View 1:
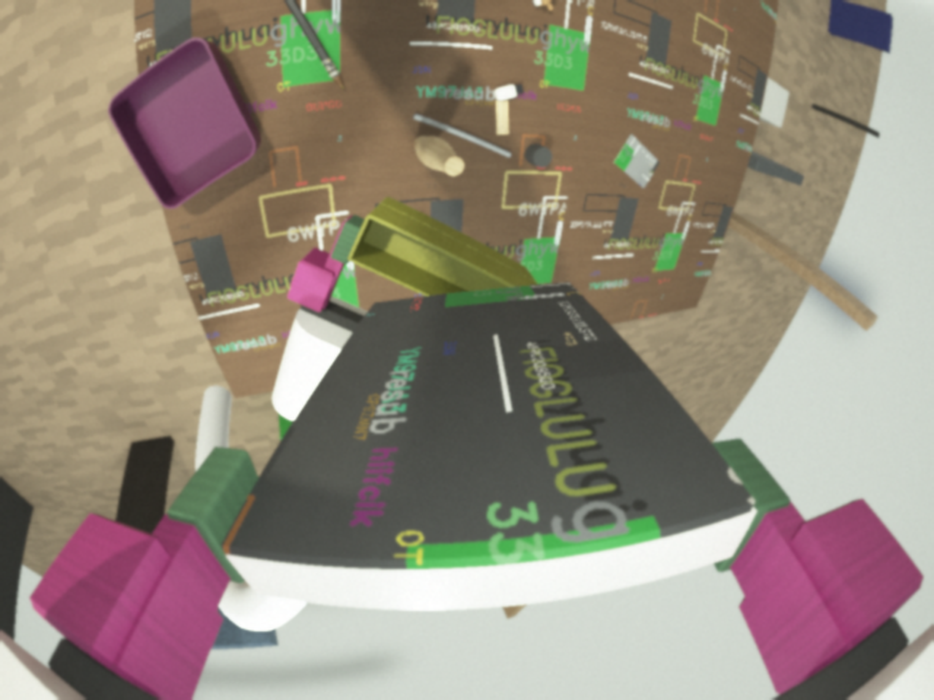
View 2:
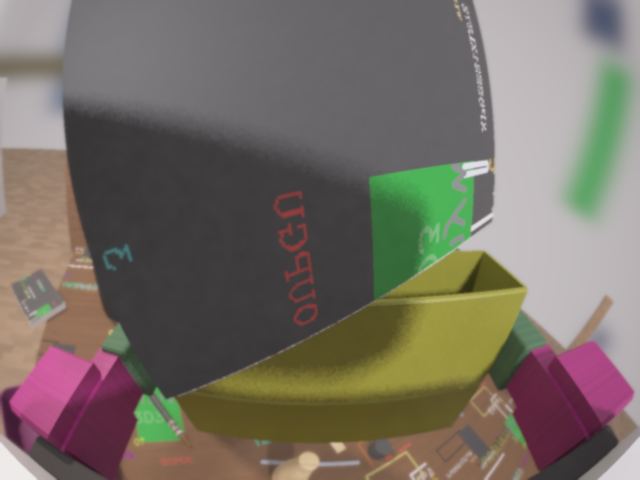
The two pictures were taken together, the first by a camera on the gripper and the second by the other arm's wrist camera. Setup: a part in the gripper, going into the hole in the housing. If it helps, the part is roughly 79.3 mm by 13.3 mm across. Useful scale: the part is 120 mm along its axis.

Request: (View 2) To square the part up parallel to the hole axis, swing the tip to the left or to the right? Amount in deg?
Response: left, 7°
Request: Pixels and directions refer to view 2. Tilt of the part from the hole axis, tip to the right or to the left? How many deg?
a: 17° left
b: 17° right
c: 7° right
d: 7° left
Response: c
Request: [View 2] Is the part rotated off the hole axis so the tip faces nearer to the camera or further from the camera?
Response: nearer
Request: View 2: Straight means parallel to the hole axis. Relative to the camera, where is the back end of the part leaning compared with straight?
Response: Away from the camera
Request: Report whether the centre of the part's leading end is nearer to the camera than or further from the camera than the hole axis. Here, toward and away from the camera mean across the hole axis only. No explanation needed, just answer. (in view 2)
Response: nearer
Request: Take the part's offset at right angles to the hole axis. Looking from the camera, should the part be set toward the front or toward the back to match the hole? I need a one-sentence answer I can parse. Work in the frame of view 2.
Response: It should be set toward the back.
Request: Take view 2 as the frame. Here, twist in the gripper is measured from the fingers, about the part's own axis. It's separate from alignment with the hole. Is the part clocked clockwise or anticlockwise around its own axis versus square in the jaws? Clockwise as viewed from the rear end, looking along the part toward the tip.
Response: anticlockwise
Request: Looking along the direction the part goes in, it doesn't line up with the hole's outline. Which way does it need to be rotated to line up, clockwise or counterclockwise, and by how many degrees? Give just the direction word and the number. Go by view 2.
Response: clockwise 35
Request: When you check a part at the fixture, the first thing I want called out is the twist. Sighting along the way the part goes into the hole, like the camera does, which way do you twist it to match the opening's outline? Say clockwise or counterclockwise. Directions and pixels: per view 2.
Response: clockwise
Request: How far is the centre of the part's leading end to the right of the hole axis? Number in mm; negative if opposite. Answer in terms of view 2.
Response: 10.7
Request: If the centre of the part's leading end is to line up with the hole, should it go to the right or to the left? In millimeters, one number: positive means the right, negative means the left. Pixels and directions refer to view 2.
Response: -10.7
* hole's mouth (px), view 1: [455, 284]
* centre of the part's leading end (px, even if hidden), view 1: [472, 306]
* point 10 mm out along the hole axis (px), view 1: [456, 293]
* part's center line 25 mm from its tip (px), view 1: [474, 328]
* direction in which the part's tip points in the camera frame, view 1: [0.00, -0.41, 0.91]
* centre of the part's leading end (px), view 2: [384, 270]
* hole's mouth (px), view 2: [328, 273]
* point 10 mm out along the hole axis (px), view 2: [329, 226]
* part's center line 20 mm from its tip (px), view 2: [380, 158]
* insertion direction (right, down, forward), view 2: [0.00, 0.92, 0.39]
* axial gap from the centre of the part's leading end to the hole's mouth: 3.0 mm
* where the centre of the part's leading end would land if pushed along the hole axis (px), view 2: [383, 283]
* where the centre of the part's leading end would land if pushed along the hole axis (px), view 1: [472, 303]
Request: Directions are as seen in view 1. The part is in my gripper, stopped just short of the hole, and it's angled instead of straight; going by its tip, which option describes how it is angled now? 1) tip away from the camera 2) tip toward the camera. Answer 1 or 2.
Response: 1
